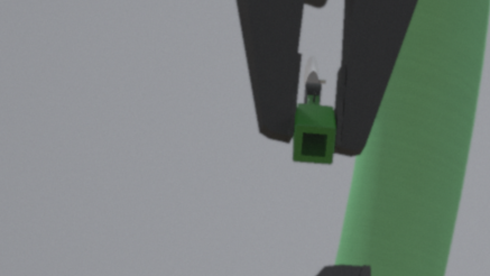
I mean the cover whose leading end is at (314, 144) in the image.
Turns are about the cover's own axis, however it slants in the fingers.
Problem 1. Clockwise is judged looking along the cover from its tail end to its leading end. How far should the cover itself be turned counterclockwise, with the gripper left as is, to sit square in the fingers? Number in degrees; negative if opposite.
10
